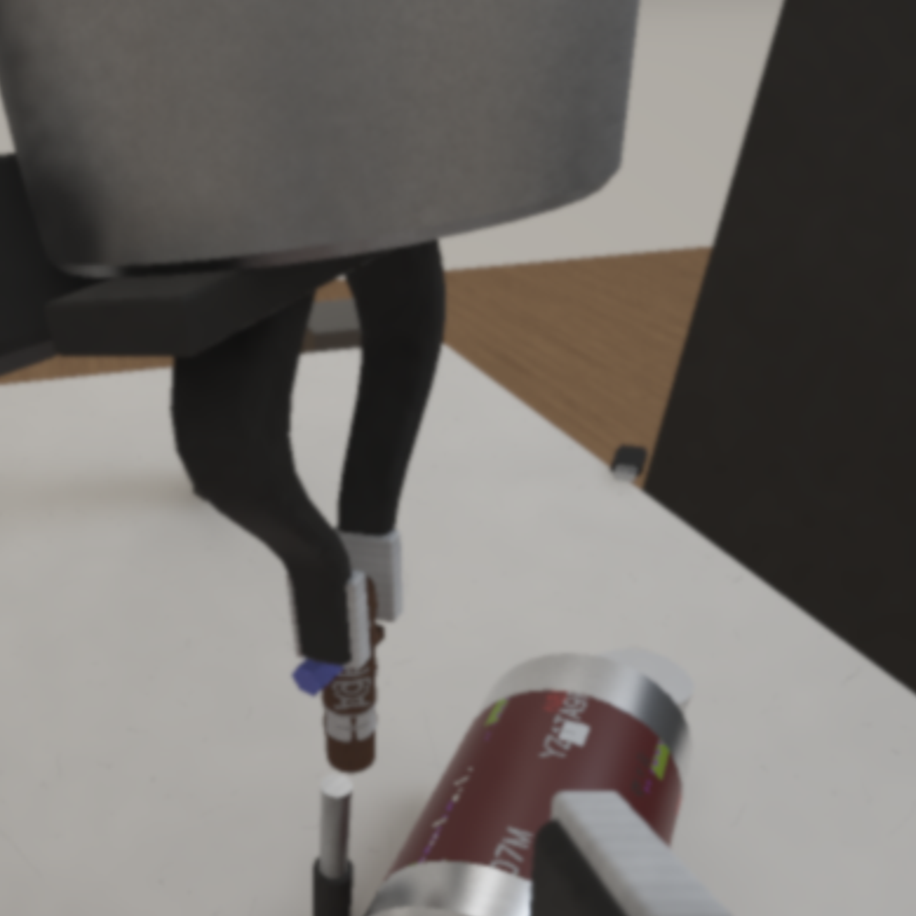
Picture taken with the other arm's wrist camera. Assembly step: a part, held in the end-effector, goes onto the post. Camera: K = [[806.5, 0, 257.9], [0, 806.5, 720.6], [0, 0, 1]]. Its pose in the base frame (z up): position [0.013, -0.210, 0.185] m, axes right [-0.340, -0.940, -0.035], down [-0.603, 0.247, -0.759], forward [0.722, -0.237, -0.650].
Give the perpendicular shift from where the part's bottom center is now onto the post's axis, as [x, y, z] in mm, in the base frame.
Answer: [2.4, 2.5, 0.0]
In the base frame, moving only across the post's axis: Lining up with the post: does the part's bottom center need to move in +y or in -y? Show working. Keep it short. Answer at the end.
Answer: Move right ≈ -3.3 mm, along [-0.44, -0.90, 0.00]
Move away from the camera ≈ 1.1 mm, along [0.90, -0.44, 0.00]
y: -3.3 × -0.9 + 1.1 × -0.44 = 2.5 mm
Answer: +y
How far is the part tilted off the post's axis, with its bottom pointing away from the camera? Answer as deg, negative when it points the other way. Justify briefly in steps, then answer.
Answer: If it were straight, the part would be seen about 47° from end-on
It's seen about 41° from end-on
Its top leans 47 - 41 = 6° towards the camera, so its bottom points away from the camera
Answer: 6
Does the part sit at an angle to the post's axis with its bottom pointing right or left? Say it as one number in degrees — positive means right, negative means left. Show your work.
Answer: Bottom at (351, 755)
20 mm back along its center line: (349, 697)
If it were straight, that would be at (354, 691)
The difference has a component of 5.0 px left
At about 4.41 px/mm, that's 5.0 / 4.41 = 1.1 mm
Its top leans asin(1.1 / 20) = 3° that way, so its bottom points right
Answer: 3
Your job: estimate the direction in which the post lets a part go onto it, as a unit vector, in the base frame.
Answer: [0.00, 0.00, -1.00]
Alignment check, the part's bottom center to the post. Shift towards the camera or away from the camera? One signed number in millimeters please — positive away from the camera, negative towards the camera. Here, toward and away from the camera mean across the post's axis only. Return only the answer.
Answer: 1.1
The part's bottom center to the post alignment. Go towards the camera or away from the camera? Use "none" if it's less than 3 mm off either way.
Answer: none
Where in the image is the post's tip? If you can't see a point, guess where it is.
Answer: (336, 785)
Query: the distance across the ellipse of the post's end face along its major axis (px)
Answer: 32 px
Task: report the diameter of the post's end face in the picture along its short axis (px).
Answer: 22 px
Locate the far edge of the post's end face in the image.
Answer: (337, 774)
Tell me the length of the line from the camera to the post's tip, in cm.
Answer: 20.8 cm
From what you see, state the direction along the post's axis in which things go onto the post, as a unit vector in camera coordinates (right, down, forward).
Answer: [0.04, 0.76, 0.65]
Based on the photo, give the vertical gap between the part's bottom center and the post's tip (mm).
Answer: 11.8 mm
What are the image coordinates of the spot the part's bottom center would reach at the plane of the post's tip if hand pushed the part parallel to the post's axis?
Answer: (349, 789)
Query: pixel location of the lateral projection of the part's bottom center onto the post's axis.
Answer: (337, 751)
